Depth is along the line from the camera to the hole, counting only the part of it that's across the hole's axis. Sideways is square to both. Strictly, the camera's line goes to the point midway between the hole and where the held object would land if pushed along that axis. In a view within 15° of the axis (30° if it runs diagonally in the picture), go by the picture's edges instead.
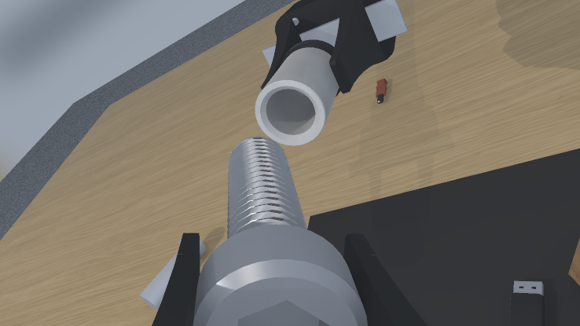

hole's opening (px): (289, 114)
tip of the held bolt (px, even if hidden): (257, 162)
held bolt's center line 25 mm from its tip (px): (262, 197)
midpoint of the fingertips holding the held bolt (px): (271, 263)
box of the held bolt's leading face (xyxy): [230, 137, 285, 187]
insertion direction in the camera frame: [0.33, -0.40, 0.86]
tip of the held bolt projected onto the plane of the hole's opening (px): (289, 108)
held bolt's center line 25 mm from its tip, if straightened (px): (233, 205)
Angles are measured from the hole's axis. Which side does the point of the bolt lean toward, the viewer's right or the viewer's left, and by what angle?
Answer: The viewer's left, 14°
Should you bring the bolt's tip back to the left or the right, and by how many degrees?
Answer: The right, 14°
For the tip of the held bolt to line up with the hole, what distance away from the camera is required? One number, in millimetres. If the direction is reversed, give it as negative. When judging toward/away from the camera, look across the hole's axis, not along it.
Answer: 2.6
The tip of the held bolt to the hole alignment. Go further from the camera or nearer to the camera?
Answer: further
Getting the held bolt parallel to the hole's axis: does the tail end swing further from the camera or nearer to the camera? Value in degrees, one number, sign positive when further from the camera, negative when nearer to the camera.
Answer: 16
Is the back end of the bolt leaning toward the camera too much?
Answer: Yes
